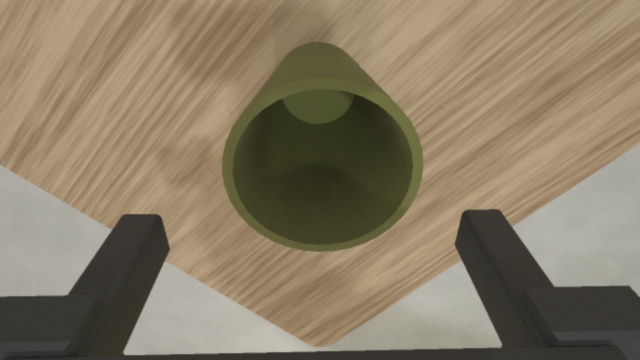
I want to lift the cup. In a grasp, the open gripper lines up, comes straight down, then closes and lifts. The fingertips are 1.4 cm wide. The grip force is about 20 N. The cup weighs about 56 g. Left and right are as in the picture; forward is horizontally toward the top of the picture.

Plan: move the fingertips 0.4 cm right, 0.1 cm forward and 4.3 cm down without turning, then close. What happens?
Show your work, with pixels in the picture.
Open fingertips: (212, 153) and (429, 151)
Their height above the table: 7.8 cm
Way in: clear.
The fingers overlap it by 1.6 cm from their tips.
Width at the pads: 6.6 cm
Once gripped, the pads press on it head-on.
Weight: about 56 g
Center of mass: (319, 119), 0.1 cm horizontally from the middle of where it's gripped
The pads can hold that.
Answer: It's held firmly, and lifts cleanly.
